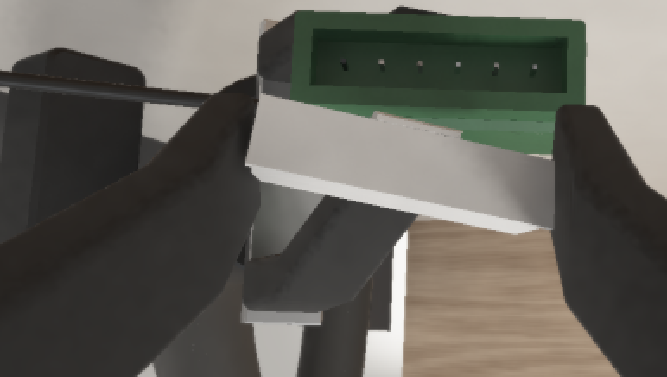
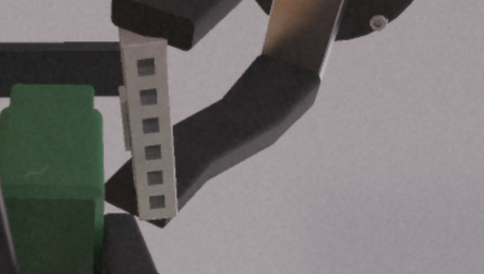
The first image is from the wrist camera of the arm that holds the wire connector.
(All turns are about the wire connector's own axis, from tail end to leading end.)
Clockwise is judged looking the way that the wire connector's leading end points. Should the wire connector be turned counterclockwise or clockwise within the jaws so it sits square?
Counterclockwise
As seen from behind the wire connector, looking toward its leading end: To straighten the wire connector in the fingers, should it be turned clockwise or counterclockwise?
Counterclockwise
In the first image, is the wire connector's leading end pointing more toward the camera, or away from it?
Away
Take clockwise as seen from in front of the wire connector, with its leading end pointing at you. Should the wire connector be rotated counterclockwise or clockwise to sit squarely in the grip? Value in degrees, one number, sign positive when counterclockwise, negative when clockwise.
-9
